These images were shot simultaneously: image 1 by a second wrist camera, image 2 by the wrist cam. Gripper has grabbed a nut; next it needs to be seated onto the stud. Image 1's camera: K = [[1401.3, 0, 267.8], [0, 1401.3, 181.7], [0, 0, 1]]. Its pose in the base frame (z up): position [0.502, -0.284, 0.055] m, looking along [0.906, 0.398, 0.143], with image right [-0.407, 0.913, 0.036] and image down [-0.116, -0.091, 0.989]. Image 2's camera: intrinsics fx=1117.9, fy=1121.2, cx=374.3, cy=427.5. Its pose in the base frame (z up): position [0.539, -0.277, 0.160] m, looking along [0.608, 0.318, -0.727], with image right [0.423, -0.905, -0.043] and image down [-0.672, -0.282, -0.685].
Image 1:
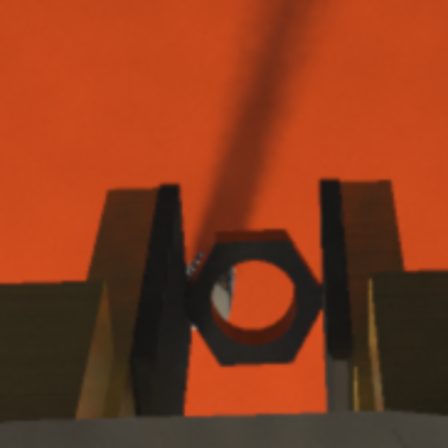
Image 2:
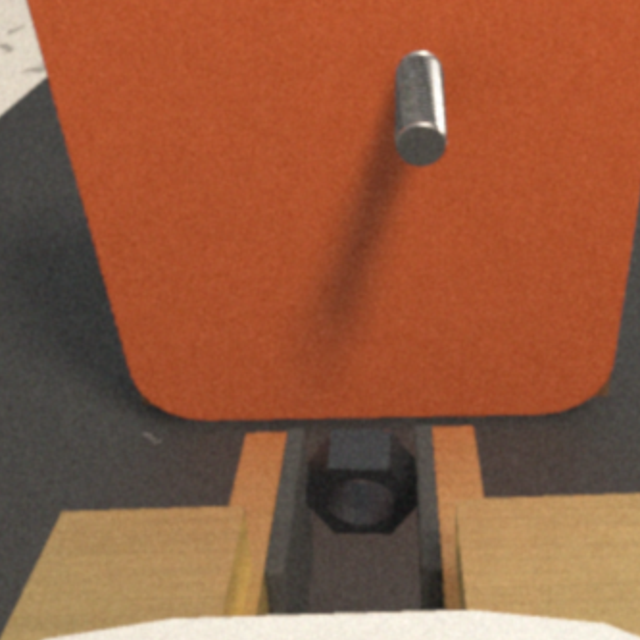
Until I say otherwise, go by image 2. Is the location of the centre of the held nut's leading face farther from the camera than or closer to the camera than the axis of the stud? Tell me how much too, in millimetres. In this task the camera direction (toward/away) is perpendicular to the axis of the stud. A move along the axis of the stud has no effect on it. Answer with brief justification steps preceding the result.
Image 2: leading end at (364, 461), stud at (421, 146)
Image 1: leading end at (252, 289), stud at (203, 305)
Let g be the gap along the axis, d the offset away from image 2's camera, and s the offset to the right in image 2
s ≈ -5.8 mm
In image 2 it looks 29.4 mm out along the axis: 0.54 g + 0.84 d + 0.03 s = 29.4
In image 1 it looks -2.0 mm out along the axis: 0.23 g - 0.95 d + 0.2 s = -2.0
Solving: g = 38.8 mm, d = 10.3 mm
Final answer: farther, 10.3 mm
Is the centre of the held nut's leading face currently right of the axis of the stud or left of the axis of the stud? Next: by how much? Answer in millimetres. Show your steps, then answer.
Leading end at (364, 461), stud at (421, 146)
Gap along the axis ≈ 38.6 mm
Pushed straight on, it lands at (371, 220)
Its miss has a component of 49.3 px left
Scale that way ≈ 8.53 px/mm
Offset = 49.3 / 8.53 = 5.8 mm
Final answer: left, 5.8 mm
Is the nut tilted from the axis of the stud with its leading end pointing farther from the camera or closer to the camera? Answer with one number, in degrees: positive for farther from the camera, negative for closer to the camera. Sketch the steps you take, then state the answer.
If it were straight, the nut would be seen about 49° from end-on
It's seen about 49° from end-on
Its rear end leans 49 - 49 = 0°
Final answer: 0
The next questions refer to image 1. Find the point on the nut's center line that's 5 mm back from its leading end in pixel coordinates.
(254, 303)
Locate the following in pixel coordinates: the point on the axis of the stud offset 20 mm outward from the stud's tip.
(193, 354)
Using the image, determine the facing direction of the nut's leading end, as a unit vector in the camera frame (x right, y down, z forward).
[-0.04, -0.14, 0.99]
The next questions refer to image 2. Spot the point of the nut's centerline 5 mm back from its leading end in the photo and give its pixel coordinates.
(360, 501)
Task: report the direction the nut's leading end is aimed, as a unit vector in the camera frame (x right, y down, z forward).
[0.05, -0.73, 0.68]
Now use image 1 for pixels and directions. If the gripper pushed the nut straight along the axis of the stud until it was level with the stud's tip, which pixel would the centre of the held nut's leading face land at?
(257, 210)
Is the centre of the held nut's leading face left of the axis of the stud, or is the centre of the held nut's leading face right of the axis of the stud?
right
